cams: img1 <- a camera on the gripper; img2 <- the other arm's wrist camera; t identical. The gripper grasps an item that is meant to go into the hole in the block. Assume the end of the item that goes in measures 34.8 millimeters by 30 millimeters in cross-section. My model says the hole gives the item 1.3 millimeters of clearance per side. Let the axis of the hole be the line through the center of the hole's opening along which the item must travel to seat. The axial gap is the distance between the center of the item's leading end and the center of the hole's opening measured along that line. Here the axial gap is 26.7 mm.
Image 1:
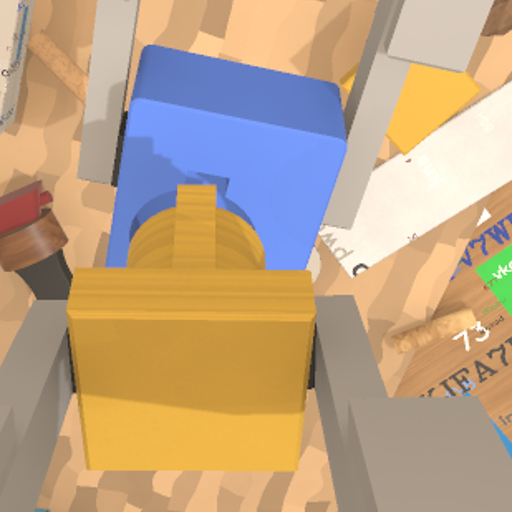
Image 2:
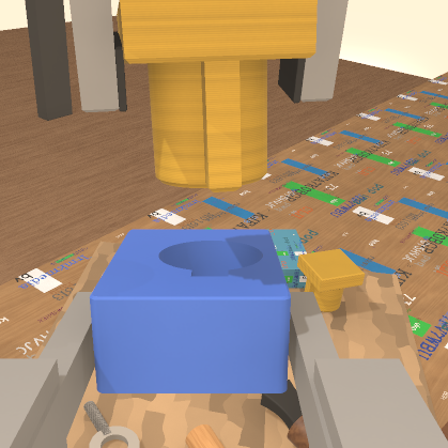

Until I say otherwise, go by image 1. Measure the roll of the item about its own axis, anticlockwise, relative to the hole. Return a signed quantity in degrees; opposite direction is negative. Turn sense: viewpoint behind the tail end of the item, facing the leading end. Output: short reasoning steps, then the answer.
Across its leading end, its midline runs from (134, 256) to (258, 258)
Matched to the hole, that would run from (134, 247) to (257, 267)
So it's rolled about 10° anticlockwise
Answer: 10

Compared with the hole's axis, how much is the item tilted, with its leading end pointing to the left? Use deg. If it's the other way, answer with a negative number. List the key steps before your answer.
Leading end at (196, 257)
30 mm back along its center line: (193, 352)
If it were straight, that would be at (188, 355)
The difference has a component of 5.2 px to the right
At about 5.17 px/mm, that's 5.2 / 5.17 = 1.0 mm
Its tail end leans asin(1.0 / 30) = 2° that way, so its leading end points to the left
Answer: 2

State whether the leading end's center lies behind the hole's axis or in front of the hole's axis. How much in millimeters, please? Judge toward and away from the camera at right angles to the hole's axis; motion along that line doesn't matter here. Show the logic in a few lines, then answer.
Image 1: leading end at (196, 257), hole at (193, 241)
Image 2: leading end at (211, 177), hole at (210, 254)
Let g be the gap along the axis, d the offset away from image 1's camera, and s the offset to the right in image 1
s ≈ 1.2 mm
In image 1 it looks 3.4 mm out along the axis: 0.62 g + 0.78 d = 3.4
In image 2 it looks 20.7 mm out along the axis: 0.96 g + 0.29 d - 0.03 s = 20.7
Solving: g = 26.7 mm, d = -16.9 mm
Answer: 16.9 mm in front

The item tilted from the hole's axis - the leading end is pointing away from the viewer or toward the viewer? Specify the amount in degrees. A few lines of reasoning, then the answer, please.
If it were straight, the item would be seen about 39° from end-on
It's seen about 38° from end-on
Its tail end leans 39 - 38 = 1° toward the viewer, so its leading end points away from the viewer
Answer: 1° away
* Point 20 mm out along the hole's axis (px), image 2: (210, 190)
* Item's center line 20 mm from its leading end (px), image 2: (208, 99)
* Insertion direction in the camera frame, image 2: [0.00, 0.94, 0.33]
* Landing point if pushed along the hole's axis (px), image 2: (212, 271)
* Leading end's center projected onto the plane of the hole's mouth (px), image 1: (203, 187)
